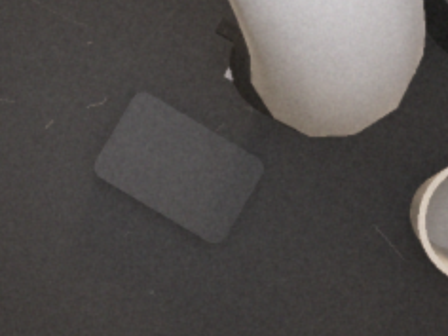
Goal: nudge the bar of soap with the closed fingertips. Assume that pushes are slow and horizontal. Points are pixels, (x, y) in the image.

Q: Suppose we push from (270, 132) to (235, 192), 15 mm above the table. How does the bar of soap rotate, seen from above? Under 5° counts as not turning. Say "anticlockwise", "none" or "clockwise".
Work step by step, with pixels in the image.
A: In the image, it goes mostly down.
The center of mass is at (178, 167).
The push's line passes right of the center of mass.
Pushing down, right of the center of mass, turns it clockwise.
Answer: clockwise
